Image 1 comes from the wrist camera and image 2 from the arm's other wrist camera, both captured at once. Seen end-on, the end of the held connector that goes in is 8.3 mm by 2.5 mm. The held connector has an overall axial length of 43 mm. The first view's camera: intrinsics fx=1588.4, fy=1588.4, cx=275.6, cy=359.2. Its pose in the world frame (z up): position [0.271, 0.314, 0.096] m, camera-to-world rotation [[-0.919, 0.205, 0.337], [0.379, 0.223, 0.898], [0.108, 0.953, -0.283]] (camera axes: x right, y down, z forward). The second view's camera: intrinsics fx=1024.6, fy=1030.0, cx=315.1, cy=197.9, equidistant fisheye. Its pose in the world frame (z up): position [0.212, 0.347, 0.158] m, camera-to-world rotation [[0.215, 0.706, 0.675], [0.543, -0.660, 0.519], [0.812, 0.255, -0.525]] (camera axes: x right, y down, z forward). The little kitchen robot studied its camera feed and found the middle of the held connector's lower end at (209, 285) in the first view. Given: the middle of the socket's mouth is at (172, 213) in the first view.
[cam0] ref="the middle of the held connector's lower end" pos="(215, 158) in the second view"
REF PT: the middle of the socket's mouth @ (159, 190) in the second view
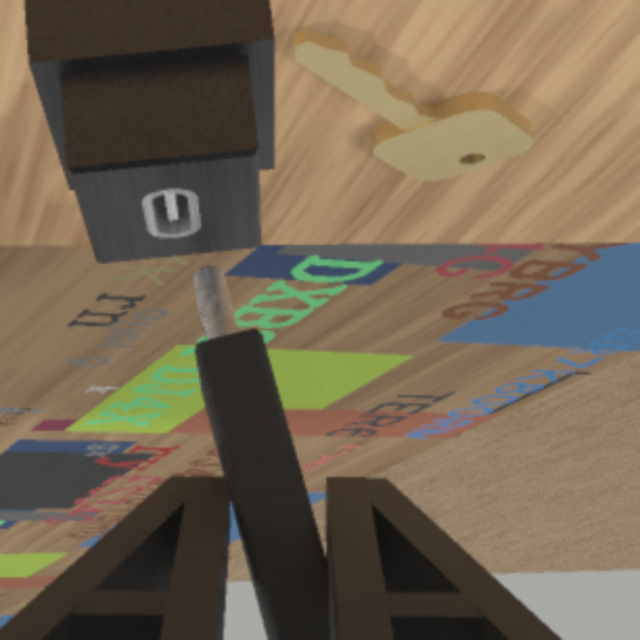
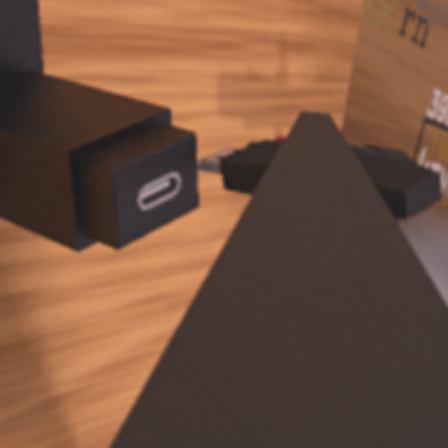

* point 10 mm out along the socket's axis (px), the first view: (183, 334)
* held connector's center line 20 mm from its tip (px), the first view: (269, 503)
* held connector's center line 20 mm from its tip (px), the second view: (302, 174)
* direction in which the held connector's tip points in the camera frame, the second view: [-0.75, -0.14, 0.65]
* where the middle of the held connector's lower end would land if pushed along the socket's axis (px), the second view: (205, 155)
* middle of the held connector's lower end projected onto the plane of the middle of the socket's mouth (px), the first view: (206, 261)
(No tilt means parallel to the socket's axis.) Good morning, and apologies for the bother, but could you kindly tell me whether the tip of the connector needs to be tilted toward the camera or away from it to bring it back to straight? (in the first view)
Toward
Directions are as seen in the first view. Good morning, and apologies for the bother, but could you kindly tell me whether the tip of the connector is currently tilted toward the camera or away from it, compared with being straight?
Away
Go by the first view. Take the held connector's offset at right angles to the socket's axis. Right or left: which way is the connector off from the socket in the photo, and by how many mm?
Right, 2 mm
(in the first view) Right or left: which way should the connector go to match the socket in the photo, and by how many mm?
Left, 2 mm
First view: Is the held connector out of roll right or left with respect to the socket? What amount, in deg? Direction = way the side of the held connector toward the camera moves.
0°
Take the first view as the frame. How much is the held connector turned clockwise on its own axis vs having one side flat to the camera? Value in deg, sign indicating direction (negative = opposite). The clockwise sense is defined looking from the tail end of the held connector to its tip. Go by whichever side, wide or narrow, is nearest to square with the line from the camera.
3
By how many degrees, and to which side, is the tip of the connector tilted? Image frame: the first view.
9° to the left
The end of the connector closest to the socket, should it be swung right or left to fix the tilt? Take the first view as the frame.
It should be swung right.
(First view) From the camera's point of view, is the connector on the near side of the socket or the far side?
The far side.
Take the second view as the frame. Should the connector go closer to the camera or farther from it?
Closer
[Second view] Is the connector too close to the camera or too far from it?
Too far
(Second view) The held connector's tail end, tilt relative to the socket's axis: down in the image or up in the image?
up
